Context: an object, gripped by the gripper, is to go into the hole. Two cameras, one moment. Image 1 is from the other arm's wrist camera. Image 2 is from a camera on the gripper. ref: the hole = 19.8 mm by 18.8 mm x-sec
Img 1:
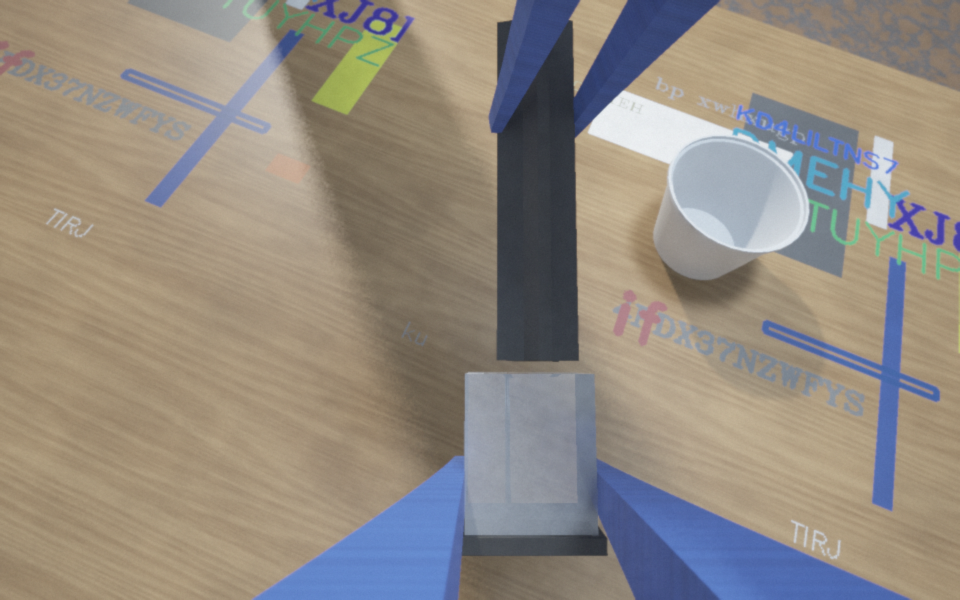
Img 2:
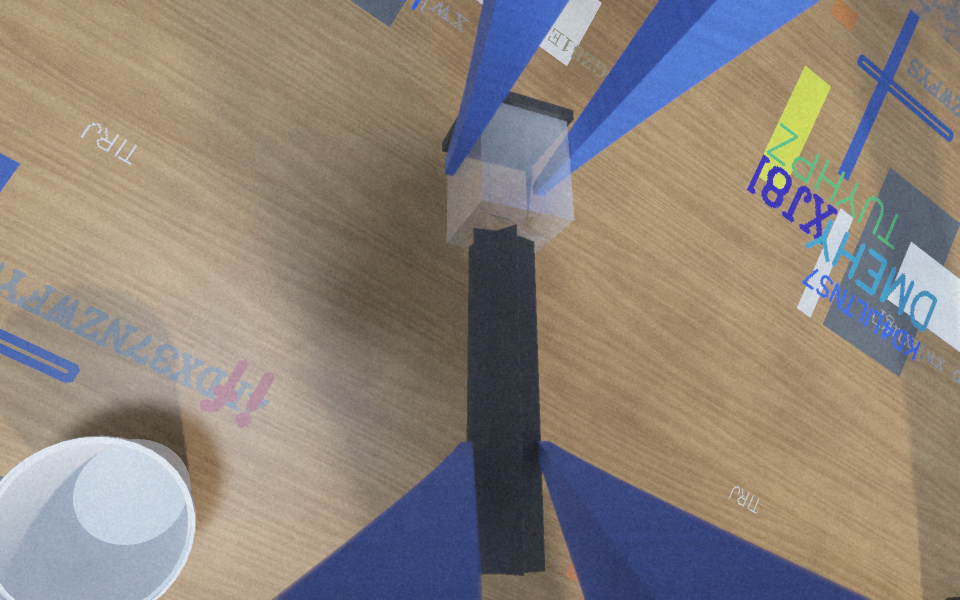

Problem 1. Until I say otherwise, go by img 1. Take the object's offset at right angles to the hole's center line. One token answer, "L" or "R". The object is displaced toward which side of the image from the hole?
R
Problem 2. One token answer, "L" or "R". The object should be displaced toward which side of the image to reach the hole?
L
